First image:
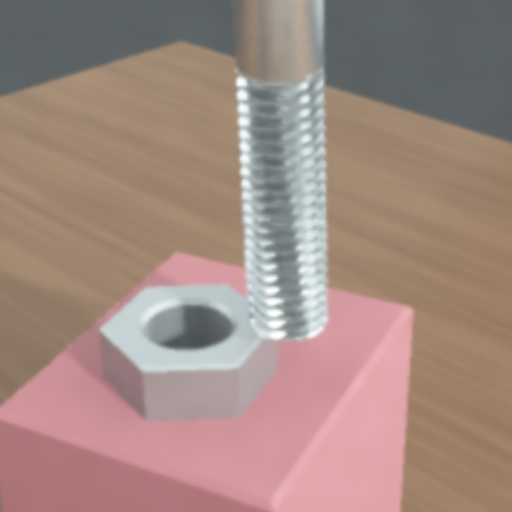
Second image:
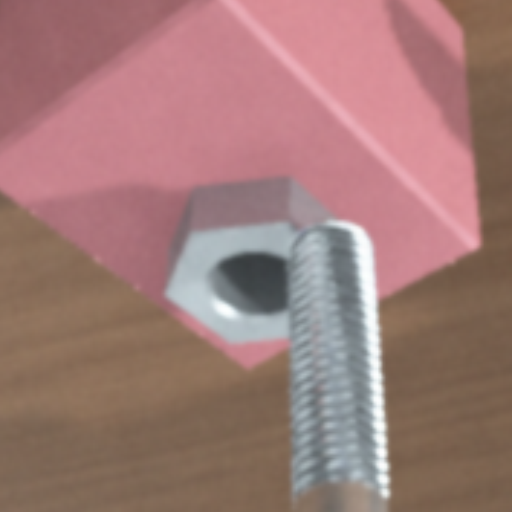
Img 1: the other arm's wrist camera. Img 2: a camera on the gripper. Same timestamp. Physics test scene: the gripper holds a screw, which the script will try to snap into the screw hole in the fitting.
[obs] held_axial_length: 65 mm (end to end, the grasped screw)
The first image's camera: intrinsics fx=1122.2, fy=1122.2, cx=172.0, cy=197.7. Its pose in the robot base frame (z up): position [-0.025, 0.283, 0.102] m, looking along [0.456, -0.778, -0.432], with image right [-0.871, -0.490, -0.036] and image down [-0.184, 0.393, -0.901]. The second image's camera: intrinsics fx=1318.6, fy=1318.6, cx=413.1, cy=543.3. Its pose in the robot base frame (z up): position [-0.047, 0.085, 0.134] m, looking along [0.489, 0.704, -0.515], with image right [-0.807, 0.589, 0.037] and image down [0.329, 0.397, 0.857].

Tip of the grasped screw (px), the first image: (287, 321)
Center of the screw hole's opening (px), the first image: (188, 323)
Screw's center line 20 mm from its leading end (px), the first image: (283, 179)
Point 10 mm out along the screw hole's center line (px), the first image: (185, 255)
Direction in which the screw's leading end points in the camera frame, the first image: [0.07, 0.88, 0.47]
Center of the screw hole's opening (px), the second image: (257, 288)
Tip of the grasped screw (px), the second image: (330, 246)
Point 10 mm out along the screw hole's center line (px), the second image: (255, 352)
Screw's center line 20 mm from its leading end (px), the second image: (335, 390)
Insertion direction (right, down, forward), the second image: [-0.04, -0.86, 0.51]
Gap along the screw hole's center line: 3 mm
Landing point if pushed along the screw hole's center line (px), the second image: (329, 230)
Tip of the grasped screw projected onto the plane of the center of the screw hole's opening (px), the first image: (287, 339)
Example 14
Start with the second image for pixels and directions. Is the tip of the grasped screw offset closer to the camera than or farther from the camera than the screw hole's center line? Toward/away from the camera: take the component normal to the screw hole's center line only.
Closer
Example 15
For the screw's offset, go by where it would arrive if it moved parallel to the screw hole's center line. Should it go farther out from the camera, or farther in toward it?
Farther out from the camera, 10 mm.
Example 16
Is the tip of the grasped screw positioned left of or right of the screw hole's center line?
Right
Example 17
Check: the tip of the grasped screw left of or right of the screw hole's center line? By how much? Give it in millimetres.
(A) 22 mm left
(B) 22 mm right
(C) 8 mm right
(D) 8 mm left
C
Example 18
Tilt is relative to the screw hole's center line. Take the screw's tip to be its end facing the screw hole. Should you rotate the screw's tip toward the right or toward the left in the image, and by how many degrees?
Toward the right, 2°
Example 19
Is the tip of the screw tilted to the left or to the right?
The tip is tilted to the left.
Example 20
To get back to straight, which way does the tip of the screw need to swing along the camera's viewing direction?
Away from the camera
